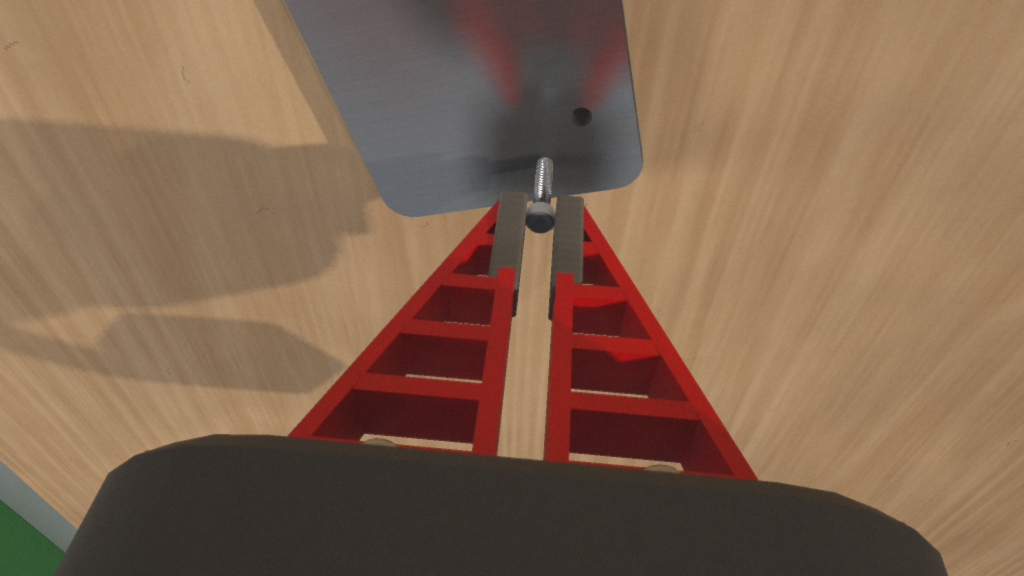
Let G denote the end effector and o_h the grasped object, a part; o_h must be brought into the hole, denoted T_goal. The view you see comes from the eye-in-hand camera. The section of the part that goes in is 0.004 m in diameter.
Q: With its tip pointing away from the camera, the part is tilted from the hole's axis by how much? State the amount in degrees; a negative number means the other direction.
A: 1

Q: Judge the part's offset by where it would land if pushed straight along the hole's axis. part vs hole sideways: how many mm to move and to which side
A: 7.8 mm, right

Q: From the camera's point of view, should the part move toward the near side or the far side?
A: Toward the near side.
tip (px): (545, 164)
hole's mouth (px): (581, 117)
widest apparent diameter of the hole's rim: 22 px
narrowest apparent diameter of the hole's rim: 19 px
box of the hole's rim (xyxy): [570, 107, 592, 126]
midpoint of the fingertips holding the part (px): (541, 210)
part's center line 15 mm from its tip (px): (541, 203)
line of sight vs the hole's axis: 33°
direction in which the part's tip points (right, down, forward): [0.08, -0.72, 0.69]
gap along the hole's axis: 2.3 mm
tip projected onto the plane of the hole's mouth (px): (545, 158)
